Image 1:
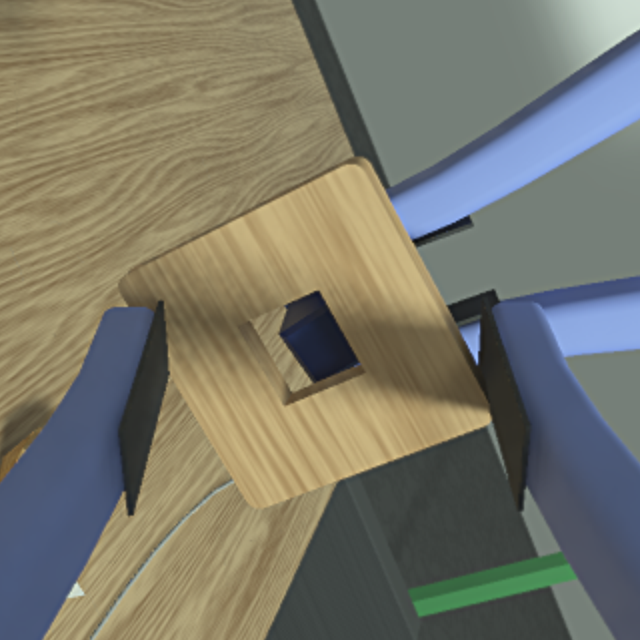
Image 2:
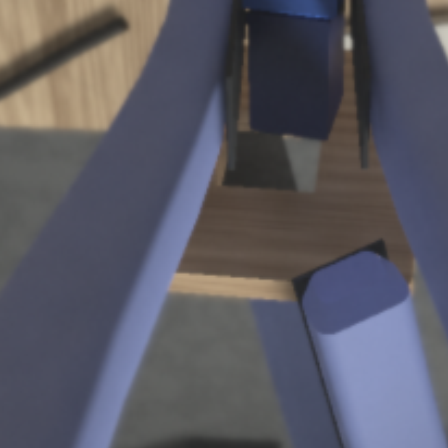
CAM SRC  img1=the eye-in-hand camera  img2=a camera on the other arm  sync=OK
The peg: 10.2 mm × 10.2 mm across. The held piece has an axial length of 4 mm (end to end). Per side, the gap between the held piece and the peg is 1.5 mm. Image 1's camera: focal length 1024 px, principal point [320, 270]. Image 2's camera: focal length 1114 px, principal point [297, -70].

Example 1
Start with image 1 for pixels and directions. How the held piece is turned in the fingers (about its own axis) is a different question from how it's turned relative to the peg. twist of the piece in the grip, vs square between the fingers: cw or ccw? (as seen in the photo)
ccw
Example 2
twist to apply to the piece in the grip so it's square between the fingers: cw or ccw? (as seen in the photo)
cw
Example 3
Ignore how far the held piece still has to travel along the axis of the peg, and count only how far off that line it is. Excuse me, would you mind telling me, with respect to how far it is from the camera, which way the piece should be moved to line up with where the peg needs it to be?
Farther from the camera
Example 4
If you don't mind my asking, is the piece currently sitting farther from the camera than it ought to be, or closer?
closer
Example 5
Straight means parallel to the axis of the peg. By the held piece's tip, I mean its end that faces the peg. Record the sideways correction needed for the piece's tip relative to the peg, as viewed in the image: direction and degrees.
Left, 9°
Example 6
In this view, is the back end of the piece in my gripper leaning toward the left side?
Yes
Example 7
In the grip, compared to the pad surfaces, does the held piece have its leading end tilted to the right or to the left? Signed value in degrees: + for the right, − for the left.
+14
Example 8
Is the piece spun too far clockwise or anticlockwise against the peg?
clockwise
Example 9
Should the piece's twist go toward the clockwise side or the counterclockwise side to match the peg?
counterclockwise
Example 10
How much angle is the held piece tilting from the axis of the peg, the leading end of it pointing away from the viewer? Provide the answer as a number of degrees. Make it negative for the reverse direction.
-9
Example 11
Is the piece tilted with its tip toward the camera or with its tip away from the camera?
It's tilted 9° with its tip toward the camera.
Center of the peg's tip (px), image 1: [326, 345]
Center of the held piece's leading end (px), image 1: [308, 336]
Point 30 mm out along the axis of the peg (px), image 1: [312, 421]
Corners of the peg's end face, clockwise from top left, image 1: [286, 337], [333, 306], [366, 353], [318, 383]
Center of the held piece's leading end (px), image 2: [270, 149]
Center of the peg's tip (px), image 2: [297, 117]
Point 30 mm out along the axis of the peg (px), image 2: [298, 289]
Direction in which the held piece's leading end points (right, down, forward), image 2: [-0.06, -0.78, -0.62]
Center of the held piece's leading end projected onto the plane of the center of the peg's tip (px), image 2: [270, 113]
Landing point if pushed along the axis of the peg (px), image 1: [311, 325]
